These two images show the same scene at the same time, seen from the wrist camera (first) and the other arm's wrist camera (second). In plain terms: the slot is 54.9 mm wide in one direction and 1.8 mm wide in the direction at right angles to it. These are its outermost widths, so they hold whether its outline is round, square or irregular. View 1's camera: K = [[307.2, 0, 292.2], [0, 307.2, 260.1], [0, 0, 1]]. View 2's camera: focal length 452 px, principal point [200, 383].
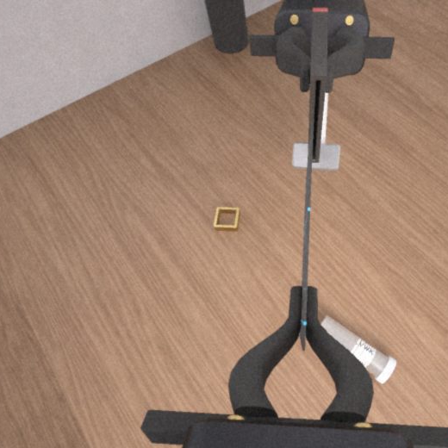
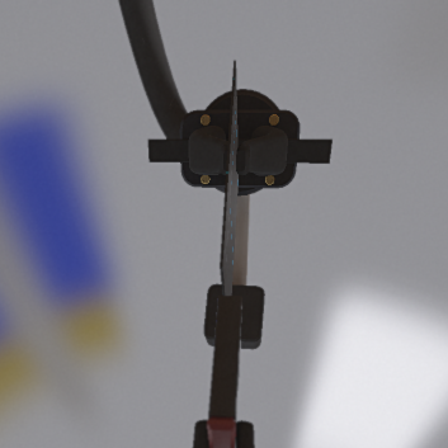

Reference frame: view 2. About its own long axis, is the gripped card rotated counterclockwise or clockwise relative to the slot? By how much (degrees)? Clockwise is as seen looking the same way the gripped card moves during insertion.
Clockwise, 2 deg
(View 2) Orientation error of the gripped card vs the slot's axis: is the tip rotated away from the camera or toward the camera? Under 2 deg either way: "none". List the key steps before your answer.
Tip at [225, 309]
50 mm back along its center line: [232, 195]
If it were straight, that would be at [232, 207]
The difference has a component of 12.8 px toward the camera
At about 2.02 px/mm, that's 12.8 / 2.02 = 6.3 mm
Its rear end leans asin(6.3 / 50) = 7° that way, so its tip points away from the camera
=> Away
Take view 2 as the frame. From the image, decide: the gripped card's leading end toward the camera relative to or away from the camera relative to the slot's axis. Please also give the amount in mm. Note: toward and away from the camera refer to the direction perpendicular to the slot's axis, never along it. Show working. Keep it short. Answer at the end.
Tip at [225, 309], slot at [230, 350]
Gap along the axis ≈ 18.1 mm
Pushed straight in, it lands at [221, 353]
Its miss has a component of 3.7 px away from the camera
Scale that way ≈ 1.49 px/mm
Offset = 3.7 / 1.49 = 2.5 mm
=> Away, 2.5 mm
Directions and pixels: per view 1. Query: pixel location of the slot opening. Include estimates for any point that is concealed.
[315, 127]
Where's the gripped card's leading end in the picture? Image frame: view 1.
[308, 155]
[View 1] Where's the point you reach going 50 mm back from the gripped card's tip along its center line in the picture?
[304, 259]
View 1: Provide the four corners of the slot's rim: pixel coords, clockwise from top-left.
[315, 81], [320, 82], [315, 159], [311, 159]
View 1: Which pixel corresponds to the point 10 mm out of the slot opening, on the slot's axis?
[314, 144]
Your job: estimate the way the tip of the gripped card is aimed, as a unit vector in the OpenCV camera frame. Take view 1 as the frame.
[0.04, -0.99, 0.15]
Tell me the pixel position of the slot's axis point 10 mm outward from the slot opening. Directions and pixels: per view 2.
[231, 325]
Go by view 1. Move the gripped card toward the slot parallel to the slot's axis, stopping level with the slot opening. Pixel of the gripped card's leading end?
[309, 123]
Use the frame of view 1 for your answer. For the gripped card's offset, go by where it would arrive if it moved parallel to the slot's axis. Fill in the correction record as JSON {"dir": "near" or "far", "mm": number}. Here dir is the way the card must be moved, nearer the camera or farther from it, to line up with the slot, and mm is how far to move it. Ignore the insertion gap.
{"dir": "far", "mm": 2.4}
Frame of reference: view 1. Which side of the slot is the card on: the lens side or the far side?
the lens side
